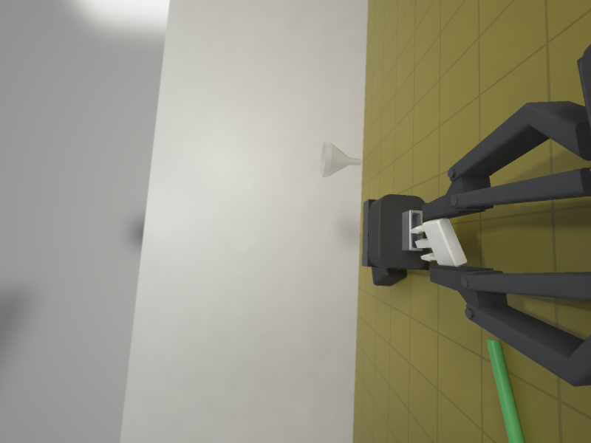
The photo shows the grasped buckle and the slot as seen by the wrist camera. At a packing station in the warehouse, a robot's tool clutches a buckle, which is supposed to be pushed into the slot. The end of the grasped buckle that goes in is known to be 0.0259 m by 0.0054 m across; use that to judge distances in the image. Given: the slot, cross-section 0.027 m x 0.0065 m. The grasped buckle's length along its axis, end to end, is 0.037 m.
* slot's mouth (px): [416, 230]
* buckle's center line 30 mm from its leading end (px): [445, 242]
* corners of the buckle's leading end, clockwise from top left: [409, 230], [416, 227], [428, 257], [421, 259]
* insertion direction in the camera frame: [-0.04, 0.12, 0.99]
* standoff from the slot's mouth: 2.4 mm
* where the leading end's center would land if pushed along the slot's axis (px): [417, 243]
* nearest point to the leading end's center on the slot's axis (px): [418, 229]
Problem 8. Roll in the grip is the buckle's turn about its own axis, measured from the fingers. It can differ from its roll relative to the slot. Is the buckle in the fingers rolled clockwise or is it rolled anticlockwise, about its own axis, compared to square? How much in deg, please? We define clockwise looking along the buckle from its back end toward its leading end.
anticlockwise, 16°
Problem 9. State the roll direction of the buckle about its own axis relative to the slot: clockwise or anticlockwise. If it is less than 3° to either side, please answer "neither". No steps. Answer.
anticlockwise
